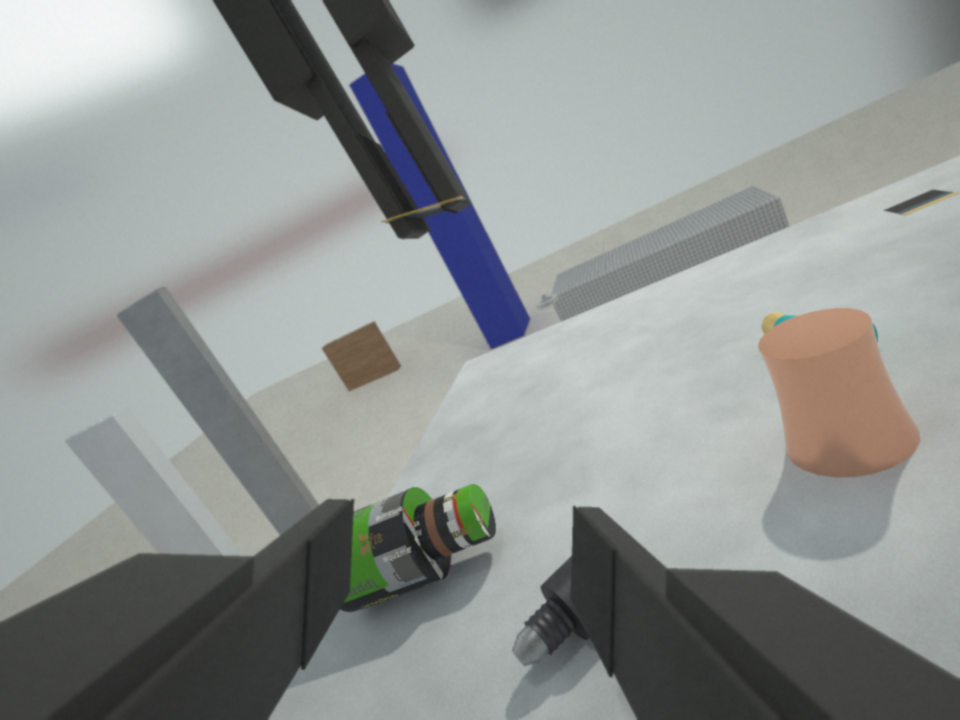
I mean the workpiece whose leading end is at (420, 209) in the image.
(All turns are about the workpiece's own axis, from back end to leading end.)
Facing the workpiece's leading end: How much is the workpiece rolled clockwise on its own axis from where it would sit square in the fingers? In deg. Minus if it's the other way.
+15
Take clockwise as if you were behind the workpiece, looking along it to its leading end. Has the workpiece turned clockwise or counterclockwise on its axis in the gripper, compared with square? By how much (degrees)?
15° counterclockwise
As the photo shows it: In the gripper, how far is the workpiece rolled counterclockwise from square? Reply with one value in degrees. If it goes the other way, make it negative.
-15
